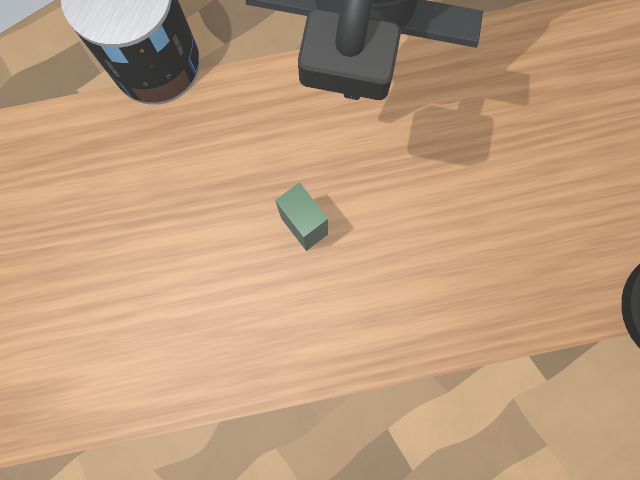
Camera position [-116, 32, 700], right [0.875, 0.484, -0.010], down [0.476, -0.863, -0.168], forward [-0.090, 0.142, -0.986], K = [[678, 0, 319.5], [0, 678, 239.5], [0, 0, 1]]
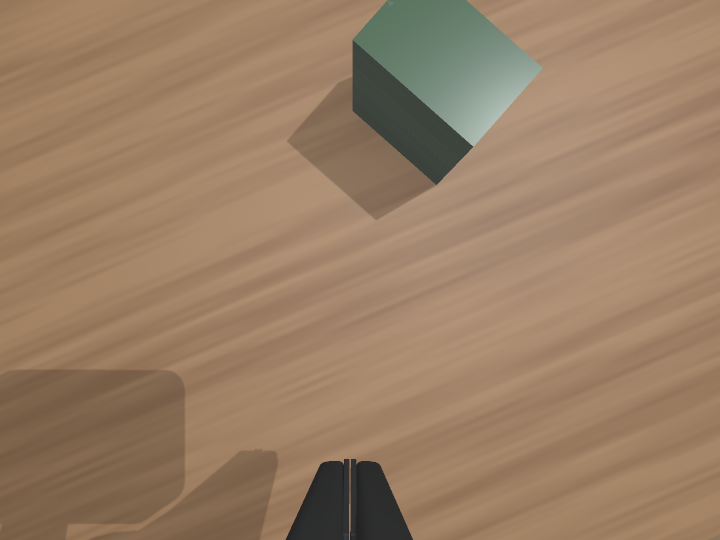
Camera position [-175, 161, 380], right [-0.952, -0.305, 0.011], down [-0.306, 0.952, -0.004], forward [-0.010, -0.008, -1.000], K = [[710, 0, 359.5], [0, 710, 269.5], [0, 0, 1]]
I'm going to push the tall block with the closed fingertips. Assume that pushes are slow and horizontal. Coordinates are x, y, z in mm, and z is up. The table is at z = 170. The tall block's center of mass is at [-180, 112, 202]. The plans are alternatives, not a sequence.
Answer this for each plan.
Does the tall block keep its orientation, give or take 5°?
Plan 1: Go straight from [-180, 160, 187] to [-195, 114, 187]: No.
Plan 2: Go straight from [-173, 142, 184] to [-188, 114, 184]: No.
